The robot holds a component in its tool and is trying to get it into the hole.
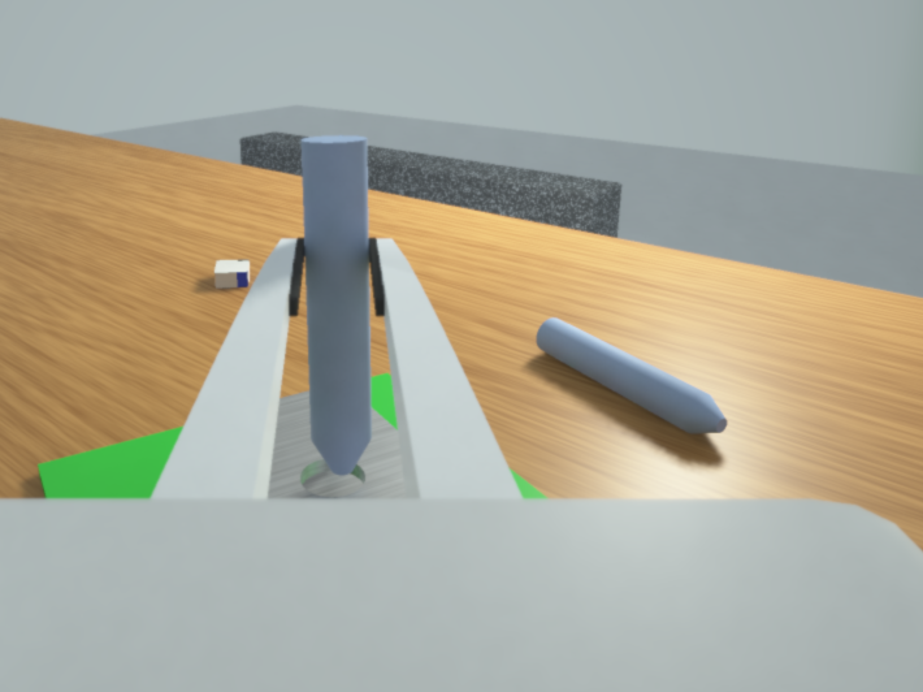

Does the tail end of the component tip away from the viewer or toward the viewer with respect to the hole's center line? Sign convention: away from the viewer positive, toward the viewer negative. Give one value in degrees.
+3.8

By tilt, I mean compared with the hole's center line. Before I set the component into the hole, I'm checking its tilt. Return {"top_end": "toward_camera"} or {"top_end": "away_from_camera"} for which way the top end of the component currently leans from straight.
{"top_end": "away_from_camera"}

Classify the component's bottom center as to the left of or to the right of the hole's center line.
right

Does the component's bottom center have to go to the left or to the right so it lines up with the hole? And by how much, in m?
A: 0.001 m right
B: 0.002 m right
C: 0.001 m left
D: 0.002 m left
D

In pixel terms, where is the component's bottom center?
(342, 469)

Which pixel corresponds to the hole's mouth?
(332, 476)

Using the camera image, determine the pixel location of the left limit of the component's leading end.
(331, 469)

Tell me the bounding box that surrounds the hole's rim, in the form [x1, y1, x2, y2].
[300, 458, 365, 497]

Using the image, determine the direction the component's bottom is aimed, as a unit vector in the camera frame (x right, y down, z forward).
[0.02, 0.98, 0.19]

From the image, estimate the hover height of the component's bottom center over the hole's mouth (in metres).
0.002 m

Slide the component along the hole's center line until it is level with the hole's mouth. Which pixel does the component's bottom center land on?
(342, 478)

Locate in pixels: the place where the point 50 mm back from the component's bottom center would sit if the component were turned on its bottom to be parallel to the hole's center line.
(340, 283)
